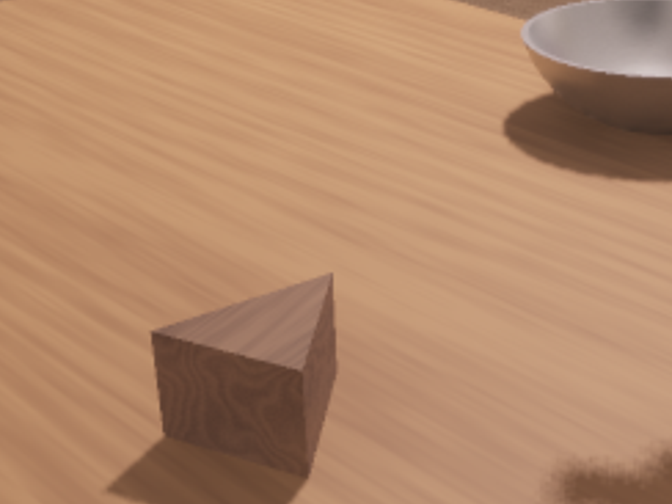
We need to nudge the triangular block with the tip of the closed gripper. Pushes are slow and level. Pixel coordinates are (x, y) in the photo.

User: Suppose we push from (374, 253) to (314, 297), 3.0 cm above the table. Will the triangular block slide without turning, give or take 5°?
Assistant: Yes
